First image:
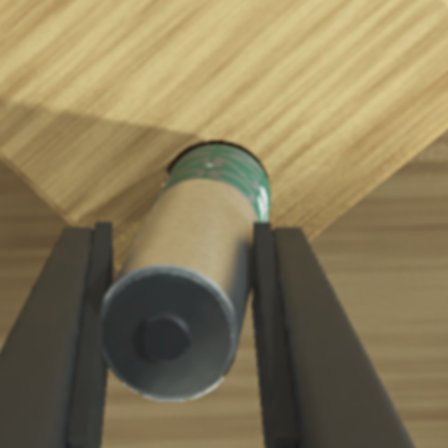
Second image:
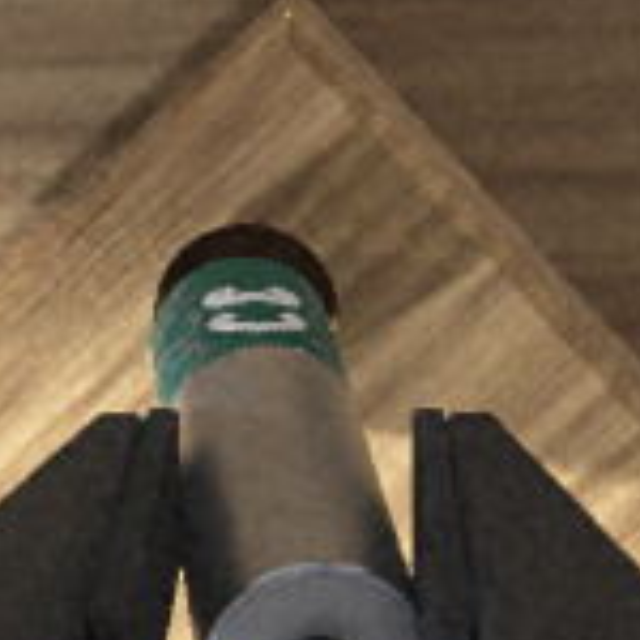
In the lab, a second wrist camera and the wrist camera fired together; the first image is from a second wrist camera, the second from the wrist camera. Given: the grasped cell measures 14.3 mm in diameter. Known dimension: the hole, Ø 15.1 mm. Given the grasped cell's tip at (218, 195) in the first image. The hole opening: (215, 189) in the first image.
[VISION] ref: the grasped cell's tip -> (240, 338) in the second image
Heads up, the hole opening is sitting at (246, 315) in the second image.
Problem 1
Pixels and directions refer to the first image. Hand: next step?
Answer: Tilt the grasped cell's rear end 6.8° to the right and 10.4° away from the viewer, pivoting on its tip. Move the grasped cell 1.0 mm away from the viewer. Then slide it straight in.
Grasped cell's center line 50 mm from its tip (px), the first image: (167, 334)
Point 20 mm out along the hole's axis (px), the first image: (219, 260)
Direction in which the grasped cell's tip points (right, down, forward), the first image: [0.13, -0.13, 0.98]
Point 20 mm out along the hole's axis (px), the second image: (235, 377)
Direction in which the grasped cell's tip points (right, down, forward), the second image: [-0.13, -0.44, 0.89]
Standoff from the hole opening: 3.8 mm
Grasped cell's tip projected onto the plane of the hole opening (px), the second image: (242, 327)
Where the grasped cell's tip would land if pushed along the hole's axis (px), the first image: (217, 183)

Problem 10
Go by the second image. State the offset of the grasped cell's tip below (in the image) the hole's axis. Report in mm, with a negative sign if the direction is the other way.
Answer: +1.0
